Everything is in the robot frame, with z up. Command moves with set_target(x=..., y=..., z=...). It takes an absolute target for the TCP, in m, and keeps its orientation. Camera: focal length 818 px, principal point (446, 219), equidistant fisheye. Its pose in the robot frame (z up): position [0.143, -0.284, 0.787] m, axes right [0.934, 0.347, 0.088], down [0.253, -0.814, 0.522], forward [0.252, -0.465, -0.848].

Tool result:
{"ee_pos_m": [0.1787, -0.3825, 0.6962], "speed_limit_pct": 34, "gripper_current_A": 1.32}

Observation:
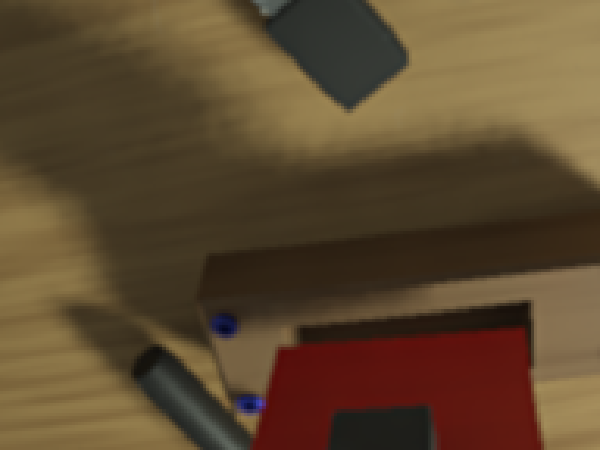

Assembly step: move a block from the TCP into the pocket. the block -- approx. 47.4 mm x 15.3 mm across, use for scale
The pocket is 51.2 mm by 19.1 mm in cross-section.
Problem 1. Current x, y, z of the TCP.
[0.1787, -0.3825, 0.6962]

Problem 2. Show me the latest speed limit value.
34%

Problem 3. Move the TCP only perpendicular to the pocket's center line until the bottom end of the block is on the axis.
set_target(x=0.1821, y=-0.3858, z=0.6962)
